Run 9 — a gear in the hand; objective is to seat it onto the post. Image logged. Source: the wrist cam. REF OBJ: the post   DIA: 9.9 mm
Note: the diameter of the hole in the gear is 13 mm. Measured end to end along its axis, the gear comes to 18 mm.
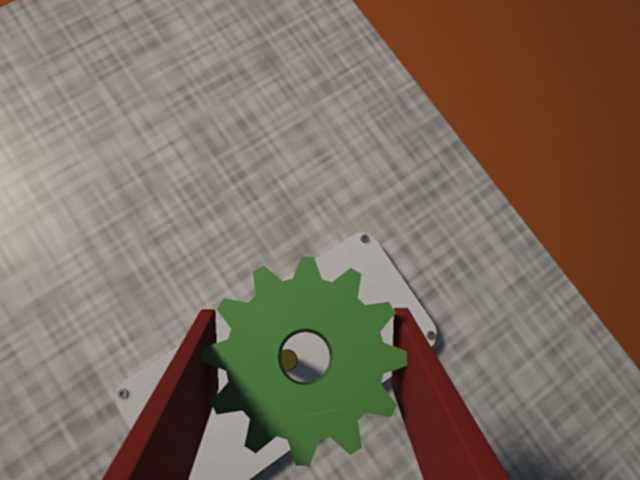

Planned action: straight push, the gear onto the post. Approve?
Not yet. Tilt the gear's rear end 5 degrees right, pivoting on its leading end. Then guide it straight on.
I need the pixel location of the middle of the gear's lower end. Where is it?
(305, 357)
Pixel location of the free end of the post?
(286, 360)
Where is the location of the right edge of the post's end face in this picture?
(296, 360)
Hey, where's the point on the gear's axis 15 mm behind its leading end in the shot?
(305, 356)
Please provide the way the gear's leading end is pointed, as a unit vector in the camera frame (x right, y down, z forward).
[-0.03, 0.23, 0.97]
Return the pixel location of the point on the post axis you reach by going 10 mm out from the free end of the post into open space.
(288, 360)
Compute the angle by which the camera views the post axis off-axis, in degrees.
3 degrees
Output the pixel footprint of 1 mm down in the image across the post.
2.3
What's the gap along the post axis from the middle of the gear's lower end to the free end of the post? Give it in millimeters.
Unclear from nearly end-on: probably 85 to 109 mm. A look from the side would settle it.
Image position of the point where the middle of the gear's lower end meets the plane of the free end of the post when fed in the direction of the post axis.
(288, 358)
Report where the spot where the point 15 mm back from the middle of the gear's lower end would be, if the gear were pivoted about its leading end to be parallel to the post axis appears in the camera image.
(310, 356)
